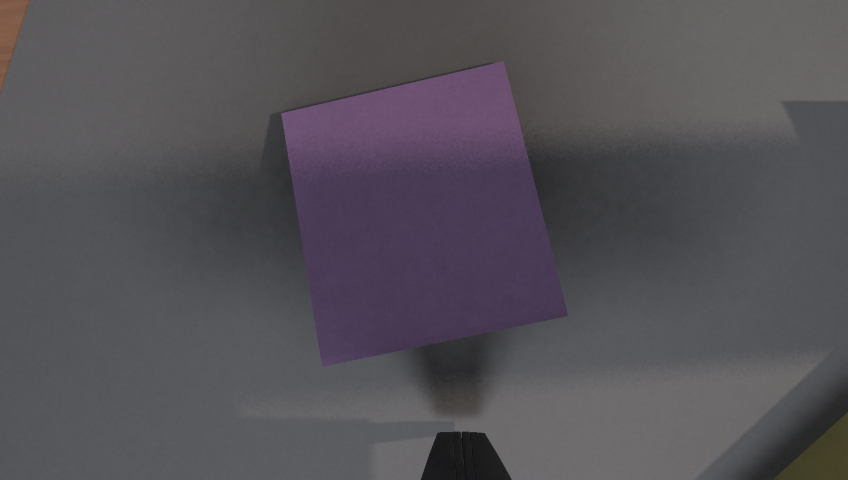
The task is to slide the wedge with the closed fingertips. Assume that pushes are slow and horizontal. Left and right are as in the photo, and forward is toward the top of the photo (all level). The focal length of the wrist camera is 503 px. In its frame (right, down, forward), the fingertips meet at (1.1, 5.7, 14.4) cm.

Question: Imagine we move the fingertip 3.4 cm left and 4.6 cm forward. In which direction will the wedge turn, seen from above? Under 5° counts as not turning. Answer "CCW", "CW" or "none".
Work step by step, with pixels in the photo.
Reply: The push goes from (460, 437) to (335, 282).
In the photo, it goes mostly up.
The center of mass is at (423, 236).
The push's line passes left of the center of mass.
Pushing up, left of the center of mass, turns it clockwise.
Answer: CW
